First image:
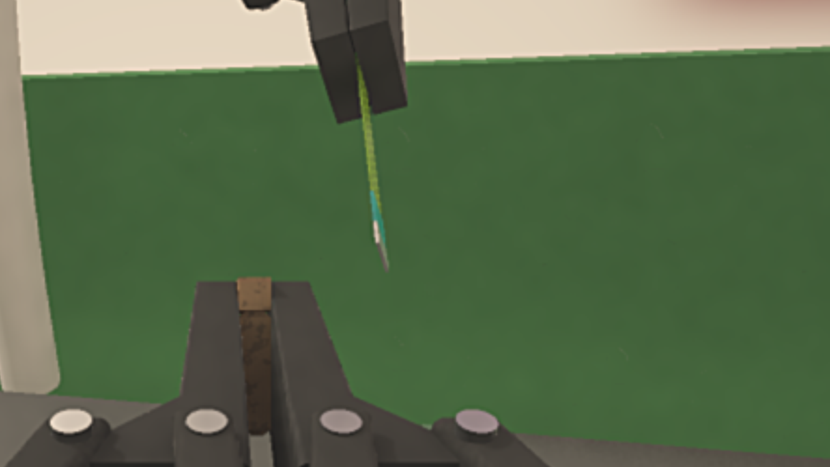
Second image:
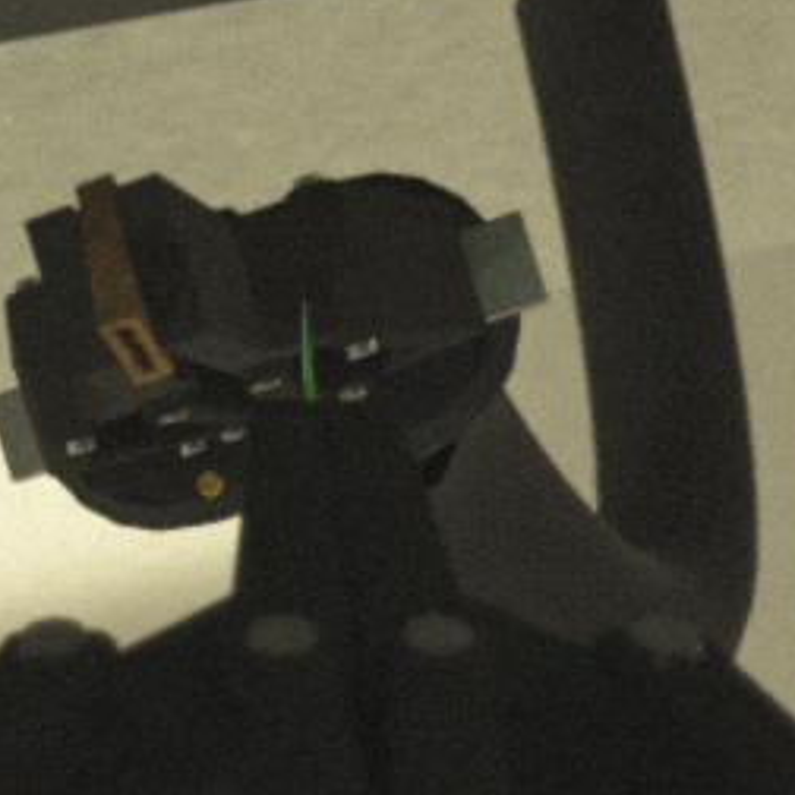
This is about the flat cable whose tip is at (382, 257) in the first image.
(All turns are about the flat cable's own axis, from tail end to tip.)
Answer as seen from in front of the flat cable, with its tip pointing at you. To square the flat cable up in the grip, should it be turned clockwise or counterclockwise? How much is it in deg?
0.0°
